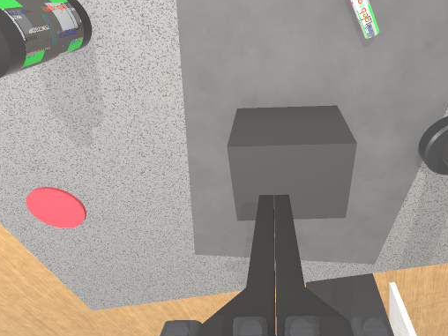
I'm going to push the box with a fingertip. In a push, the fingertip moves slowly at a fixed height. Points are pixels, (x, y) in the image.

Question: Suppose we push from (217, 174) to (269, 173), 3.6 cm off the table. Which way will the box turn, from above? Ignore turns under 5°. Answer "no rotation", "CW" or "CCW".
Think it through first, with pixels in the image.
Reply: In the image, it goes mostly right.
The center of mass is at (289, 160). Projected to the push's height, it's at (288, 156).
The push's line passes below the center of mass.
Pushing right, below the center of mass, turns it counterclockwise.
Answer: CCW
